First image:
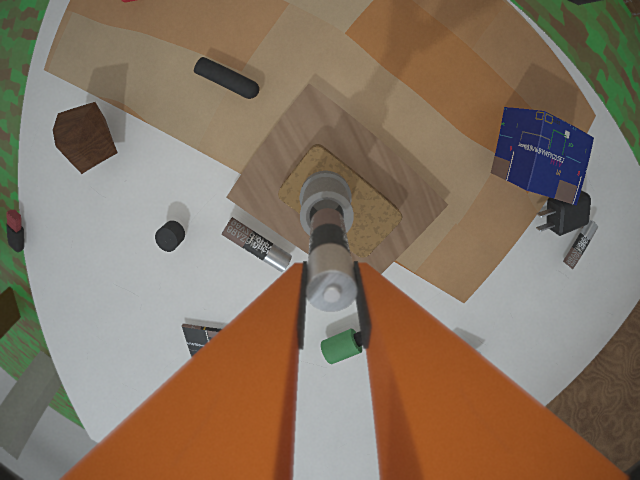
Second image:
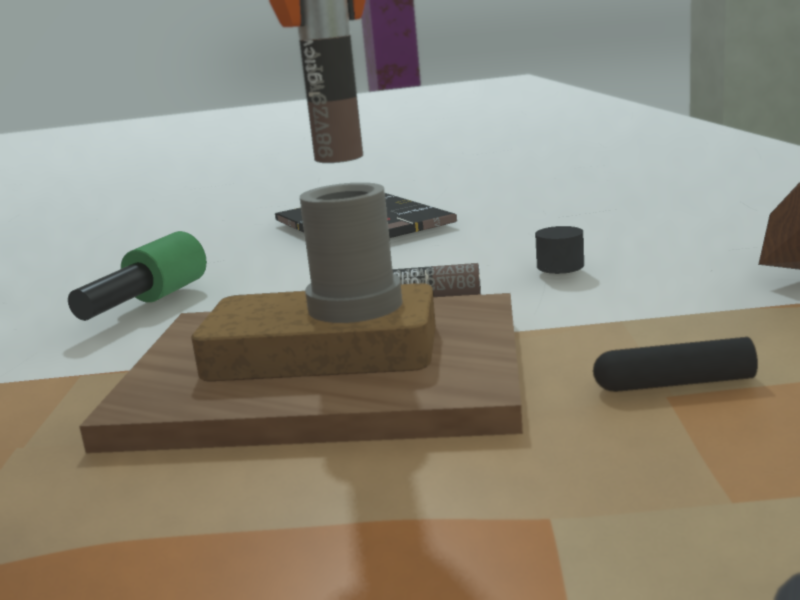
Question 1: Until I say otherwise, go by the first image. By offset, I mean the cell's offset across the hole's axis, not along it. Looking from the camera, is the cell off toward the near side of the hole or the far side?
Near side
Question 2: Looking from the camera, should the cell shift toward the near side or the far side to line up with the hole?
Far side
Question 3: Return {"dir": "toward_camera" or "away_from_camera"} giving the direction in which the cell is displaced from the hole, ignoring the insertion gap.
{"dir": "toward_camera"}
